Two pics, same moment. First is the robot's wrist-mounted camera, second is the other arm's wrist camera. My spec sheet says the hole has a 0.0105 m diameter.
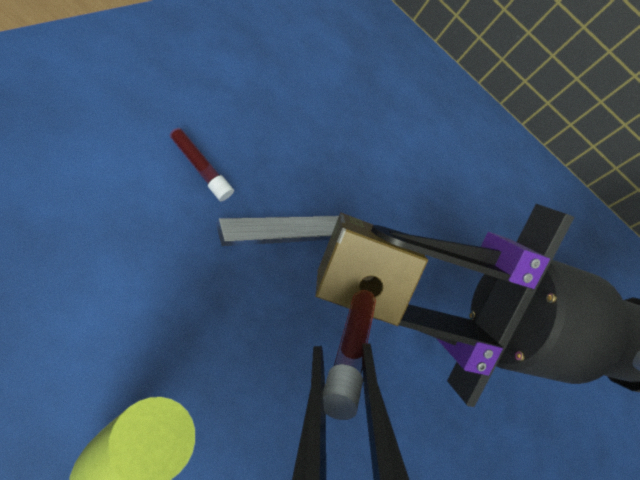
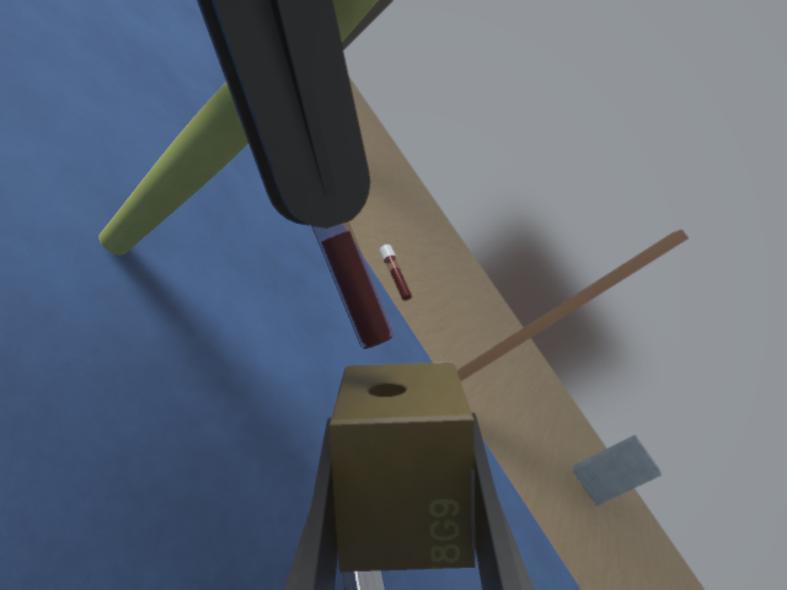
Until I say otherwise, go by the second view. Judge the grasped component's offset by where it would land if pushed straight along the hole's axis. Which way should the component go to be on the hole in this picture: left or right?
right
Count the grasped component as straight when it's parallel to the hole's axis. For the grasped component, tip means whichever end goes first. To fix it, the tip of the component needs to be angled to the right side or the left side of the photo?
It needs to be angled to the left side.
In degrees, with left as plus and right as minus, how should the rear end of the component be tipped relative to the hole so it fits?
-19°
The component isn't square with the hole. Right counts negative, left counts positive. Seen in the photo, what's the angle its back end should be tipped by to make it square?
-19°
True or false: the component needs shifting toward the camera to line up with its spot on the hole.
True
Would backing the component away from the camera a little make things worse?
Yes
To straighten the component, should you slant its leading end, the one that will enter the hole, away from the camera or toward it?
away
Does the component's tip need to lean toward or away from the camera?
It needs to lean away from the camera.
